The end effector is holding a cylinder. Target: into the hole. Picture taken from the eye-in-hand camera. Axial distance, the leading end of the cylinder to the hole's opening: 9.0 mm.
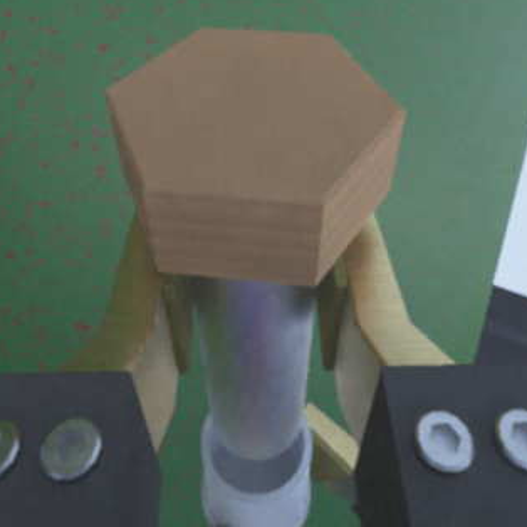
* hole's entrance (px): (256, 440)
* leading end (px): (256, 409)
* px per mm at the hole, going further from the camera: 4.5
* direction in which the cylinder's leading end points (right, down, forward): [0.01, 0.76, 0.65]
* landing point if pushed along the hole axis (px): (256, 426)
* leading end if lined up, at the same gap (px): (256, 423)

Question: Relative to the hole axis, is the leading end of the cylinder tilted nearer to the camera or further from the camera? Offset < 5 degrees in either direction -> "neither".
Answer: neither

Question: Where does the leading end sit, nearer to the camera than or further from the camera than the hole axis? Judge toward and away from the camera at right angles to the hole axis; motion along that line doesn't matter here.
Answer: further
